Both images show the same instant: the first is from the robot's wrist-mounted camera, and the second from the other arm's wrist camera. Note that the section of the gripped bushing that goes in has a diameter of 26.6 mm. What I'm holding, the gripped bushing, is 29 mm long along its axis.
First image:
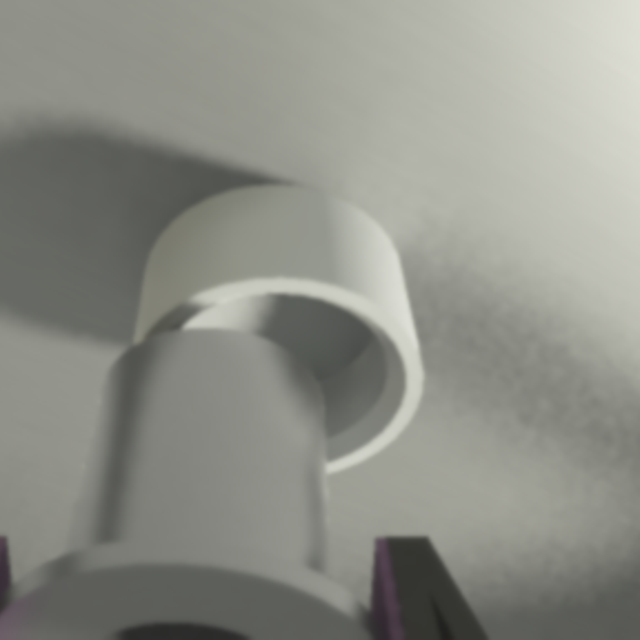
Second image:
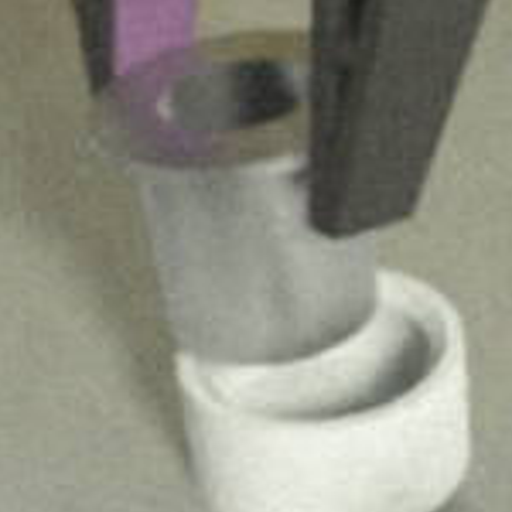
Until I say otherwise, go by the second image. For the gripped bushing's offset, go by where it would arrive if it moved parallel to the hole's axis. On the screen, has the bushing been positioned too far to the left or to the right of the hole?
It has been positioned too far to the left.

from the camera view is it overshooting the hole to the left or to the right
to the left

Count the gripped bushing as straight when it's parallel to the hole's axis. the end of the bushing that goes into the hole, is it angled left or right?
right

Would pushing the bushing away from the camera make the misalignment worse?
Yes
